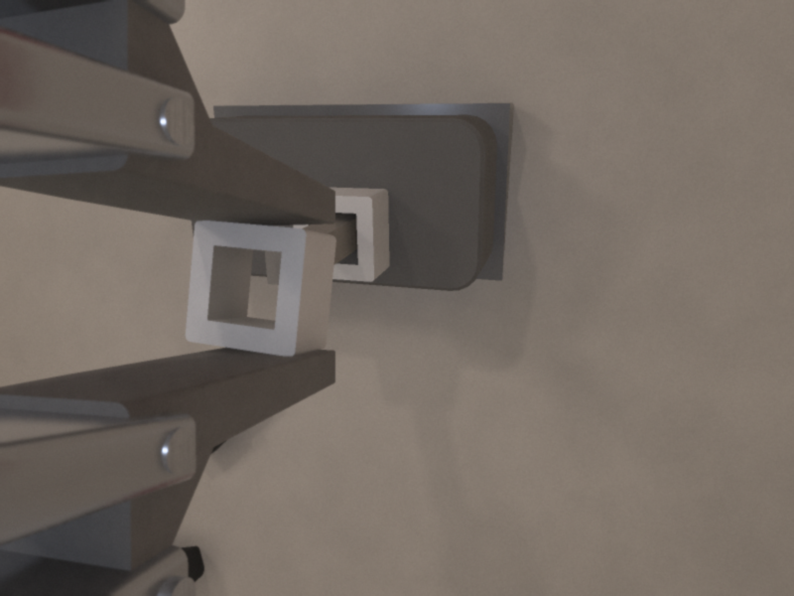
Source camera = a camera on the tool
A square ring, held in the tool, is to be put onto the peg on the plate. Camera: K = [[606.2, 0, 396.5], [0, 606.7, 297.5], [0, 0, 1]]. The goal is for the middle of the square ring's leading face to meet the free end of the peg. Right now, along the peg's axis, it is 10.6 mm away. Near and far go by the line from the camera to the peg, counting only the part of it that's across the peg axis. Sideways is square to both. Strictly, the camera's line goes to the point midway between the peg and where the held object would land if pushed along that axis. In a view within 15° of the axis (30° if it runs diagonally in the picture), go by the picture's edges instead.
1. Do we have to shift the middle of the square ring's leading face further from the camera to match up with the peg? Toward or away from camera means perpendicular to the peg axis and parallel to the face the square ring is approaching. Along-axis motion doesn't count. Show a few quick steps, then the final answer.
Leading end at (280, 286), peg at (283, 266)
Gap along the axis ≈ 10.6 mm
Pushed straight on, it lands at (304, 271)
Its miss has a component of 15.6 px nearer to the camera
Scale that way ≈ 4.33 px/mm
Offset = 15.6 / 4.33 = 3.6 mm
Answer: yes

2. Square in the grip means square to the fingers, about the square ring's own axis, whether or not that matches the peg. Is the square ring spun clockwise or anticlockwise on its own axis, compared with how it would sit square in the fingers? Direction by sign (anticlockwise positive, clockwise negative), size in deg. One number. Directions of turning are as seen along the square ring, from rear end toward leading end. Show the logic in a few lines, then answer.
Across its leading end, its midline runs from (275, 342) to (285, 231)
Square in the fingers, that would run from (280, 342) to (280, 230)
So it's rolled about 6° clockwise
Answer: -6

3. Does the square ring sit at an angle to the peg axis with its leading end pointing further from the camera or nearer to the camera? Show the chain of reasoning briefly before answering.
Leading end at (280, 286)
10 mm back along its center line: (252, 286)
If it were straight, that would be at (253, 304)
The difference has a component of 7.1 px nearer to the camera
At about 4.96 px/mm, that's 7.1 / 4.96 = 1.4 mm
Its rear end leans asin(1.4 / 10) = 8° that way, so its leading end points further from the camera
Answer: further

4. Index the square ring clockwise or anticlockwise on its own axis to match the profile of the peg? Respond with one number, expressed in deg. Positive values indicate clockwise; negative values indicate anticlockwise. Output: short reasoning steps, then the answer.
Across its leading end, its midline runs from (275, 342) to (285, 231)
Matched to the peg, that would run from (276, 342) to (284, 231)
So it's rolled about 2° clockwise
Answer: -2

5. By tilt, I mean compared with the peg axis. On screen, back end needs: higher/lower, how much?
Lower, 15°

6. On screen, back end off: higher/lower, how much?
Higher, 15°
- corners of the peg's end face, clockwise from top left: (264, 246), (300, 248), (302, 286), (267, 284)
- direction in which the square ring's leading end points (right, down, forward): [0.29, -0.02, 0.96]
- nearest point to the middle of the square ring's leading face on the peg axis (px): (257, 281)
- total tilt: 17 degrees
